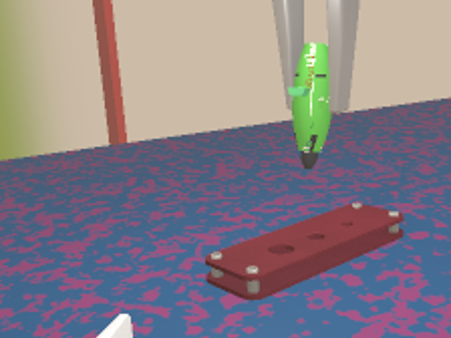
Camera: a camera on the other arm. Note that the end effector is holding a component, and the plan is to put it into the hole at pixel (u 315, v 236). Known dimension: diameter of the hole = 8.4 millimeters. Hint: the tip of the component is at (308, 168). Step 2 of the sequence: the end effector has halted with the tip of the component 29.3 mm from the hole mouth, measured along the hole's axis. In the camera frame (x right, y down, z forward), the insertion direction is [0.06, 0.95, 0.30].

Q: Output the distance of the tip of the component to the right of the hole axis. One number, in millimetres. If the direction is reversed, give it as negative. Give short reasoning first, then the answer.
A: Tip at (308, 168), hole at (315, 236)
Gap along the axis ≈ 29.3 mm
Pushed straight in, it lands at (309, 228)
Its miss has a component of 5.9 px to the left
Scale that way ≈ 2.15 px/mm
Offset = 5.9 / 2.15 = 2.7 mm
Answer: -2.7
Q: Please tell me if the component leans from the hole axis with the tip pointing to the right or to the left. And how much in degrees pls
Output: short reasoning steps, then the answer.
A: Tip at (308, 168)
50 mm back along its center line: (315, 57)
If it were straight, that would be at (306, 57)
The difference has a component of 9.6 px to the right
At about 2.28 px/mm, that's 9.6 / 2.28 = 4.2 mm
Its back end leans asin(4.2 / 50) = 5° that way, so its tip points to the left
Answer: Left, 5 degrees
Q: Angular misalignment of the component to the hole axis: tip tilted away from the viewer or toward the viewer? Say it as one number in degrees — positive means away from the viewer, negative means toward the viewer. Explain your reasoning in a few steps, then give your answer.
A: If it were straight, the component would be seen about 76° from end-on
It's seen about 82° from end-on
Its back end leans 82 - 76 = 6° away from the viewer, so its tip points toward the viewer
Answer: -6
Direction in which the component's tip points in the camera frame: [-0.04, 0.97, 0.22]
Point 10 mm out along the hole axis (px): (315, 215)
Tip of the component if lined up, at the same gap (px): (314, 174)
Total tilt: 7 degrees
